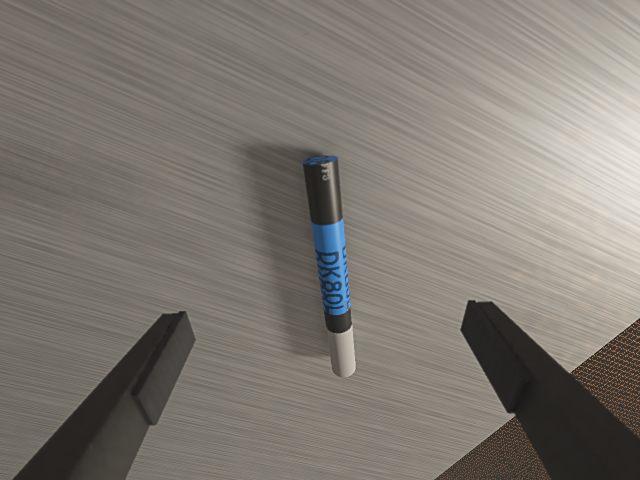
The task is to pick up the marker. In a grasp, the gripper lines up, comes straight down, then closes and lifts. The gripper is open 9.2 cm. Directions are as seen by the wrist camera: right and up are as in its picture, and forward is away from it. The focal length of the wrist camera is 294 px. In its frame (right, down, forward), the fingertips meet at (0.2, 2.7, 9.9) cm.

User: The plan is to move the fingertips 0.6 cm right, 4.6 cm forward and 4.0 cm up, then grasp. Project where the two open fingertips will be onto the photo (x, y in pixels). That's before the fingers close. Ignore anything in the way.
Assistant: (244, 218) and (430, 211)

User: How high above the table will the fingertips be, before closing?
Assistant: 0.8 cm

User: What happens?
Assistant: It's held firmly, and lifts cleanly.

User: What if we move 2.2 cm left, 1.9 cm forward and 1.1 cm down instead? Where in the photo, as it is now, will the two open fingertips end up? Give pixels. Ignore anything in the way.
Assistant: (158, 337) and (385, 329)

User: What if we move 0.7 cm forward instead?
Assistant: (200, 319) and (453, 309)
